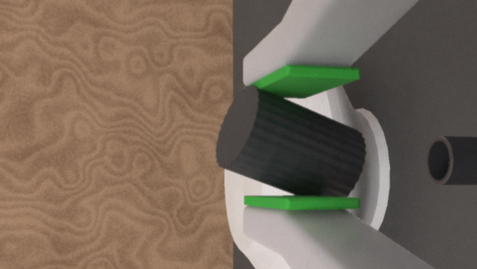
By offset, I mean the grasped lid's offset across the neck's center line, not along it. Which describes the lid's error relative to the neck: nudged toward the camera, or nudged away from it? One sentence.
It's nudged toward the camera.

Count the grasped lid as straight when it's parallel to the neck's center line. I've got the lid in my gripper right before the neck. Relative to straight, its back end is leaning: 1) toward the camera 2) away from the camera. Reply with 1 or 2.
1

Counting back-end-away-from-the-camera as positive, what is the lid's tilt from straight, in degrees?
-8 degrees

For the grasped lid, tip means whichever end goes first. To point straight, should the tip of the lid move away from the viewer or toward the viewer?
toward

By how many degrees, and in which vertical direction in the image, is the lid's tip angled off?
19° down

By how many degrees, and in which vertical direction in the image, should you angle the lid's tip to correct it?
19° up

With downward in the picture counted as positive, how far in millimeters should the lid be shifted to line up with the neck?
-1.8 mm

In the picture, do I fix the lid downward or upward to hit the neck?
Fix it upward in the picture.

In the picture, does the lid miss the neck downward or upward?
It misses downward in the picture.
